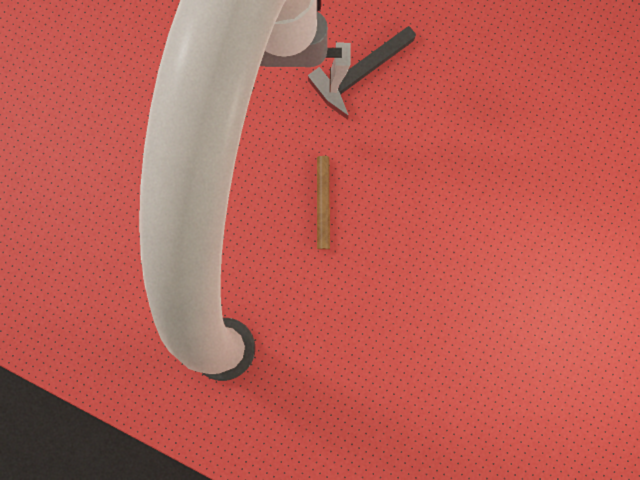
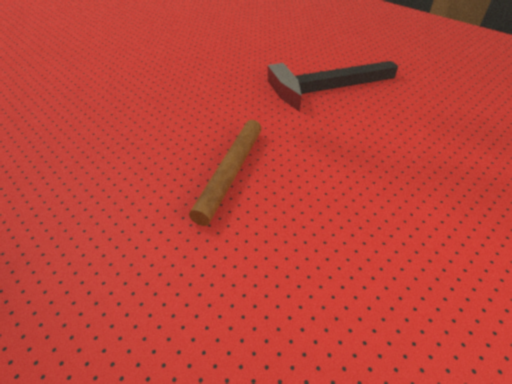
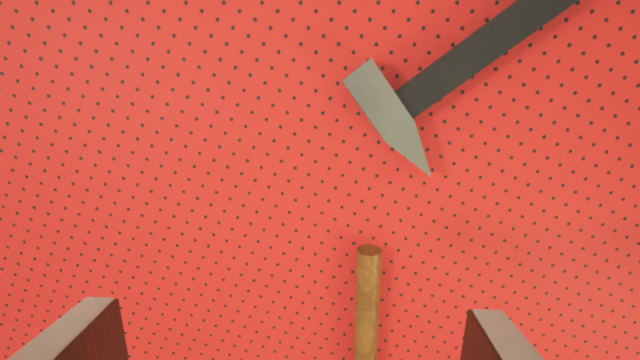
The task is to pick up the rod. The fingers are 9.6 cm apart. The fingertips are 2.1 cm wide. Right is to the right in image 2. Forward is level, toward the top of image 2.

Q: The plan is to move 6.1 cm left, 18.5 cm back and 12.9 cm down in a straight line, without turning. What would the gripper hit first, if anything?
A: Nothing
